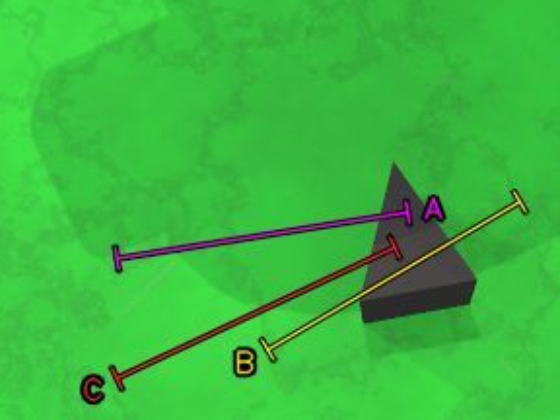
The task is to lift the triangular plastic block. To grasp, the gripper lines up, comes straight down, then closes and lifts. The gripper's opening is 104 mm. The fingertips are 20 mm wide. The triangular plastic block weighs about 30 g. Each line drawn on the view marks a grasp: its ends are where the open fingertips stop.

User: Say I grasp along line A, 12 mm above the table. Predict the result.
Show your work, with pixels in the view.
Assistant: Open fingertips: (117, 258) and (407, 212)
Way in: a finger hits the triangular plastic block at (414, 216).
Answer: A finger hits the triangular plastic block on the way in.
